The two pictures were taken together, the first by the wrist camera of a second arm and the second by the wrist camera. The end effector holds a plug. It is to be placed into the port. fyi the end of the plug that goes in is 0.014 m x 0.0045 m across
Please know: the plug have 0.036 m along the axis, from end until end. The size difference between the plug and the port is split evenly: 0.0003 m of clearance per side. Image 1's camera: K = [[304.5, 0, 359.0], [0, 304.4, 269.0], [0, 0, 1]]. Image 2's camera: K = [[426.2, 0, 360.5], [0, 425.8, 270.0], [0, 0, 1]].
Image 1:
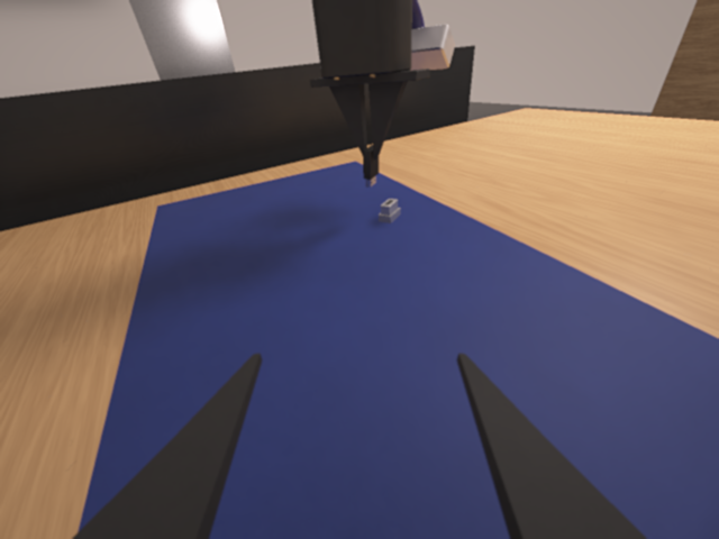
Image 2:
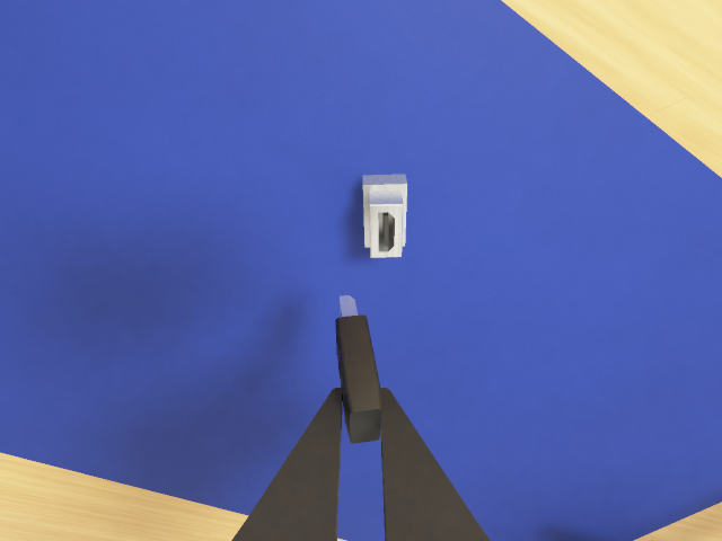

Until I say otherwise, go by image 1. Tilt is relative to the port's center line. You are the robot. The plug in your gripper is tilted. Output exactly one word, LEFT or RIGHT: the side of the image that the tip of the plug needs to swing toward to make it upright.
RIGHT

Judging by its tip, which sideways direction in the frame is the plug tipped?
Left

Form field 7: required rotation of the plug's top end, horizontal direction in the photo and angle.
Left, 4°

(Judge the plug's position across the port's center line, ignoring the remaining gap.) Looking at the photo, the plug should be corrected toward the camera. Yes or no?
No

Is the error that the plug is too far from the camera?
No

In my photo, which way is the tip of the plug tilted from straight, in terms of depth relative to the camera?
Away from the camera

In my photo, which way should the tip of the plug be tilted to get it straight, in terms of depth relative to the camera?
Toward the camera

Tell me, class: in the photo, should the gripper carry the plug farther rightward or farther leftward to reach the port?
It should carry it farther rightward.
